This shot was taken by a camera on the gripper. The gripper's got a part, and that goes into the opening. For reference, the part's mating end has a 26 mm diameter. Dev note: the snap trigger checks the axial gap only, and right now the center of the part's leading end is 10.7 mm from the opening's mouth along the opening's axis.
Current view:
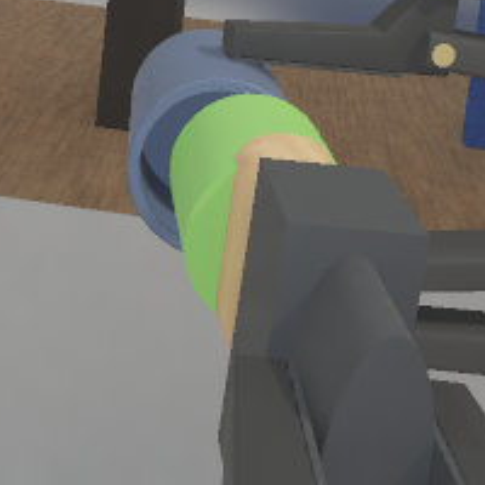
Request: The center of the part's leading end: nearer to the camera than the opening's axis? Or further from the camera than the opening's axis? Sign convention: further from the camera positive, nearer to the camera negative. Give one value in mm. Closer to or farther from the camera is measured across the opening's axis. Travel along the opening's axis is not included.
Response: -2.9
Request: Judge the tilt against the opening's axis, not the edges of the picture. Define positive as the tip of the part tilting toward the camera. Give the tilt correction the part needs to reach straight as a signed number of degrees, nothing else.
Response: -6
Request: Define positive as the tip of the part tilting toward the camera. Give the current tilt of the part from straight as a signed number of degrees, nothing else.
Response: 6
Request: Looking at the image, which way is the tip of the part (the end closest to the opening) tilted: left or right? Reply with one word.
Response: left
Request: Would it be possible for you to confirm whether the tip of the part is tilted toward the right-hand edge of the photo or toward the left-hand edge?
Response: It is tilted toward the left-hand edge.
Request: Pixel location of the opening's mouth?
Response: (218, 169)
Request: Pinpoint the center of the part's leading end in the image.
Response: (246, 167)
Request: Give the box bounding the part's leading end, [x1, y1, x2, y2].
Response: [172, 95, 320, 237]
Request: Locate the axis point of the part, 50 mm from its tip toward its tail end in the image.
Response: (310, 334)
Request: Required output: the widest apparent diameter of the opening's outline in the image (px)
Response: 160 px
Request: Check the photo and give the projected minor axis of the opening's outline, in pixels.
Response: 156 px
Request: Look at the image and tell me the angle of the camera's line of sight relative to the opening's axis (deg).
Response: 18°
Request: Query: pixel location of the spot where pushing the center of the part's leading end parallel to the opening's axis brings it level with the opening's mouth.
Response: (241, 147)
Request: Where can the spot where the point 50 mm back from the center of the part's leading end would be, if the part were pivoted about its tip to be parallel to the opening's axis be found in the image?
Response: (285, 299)
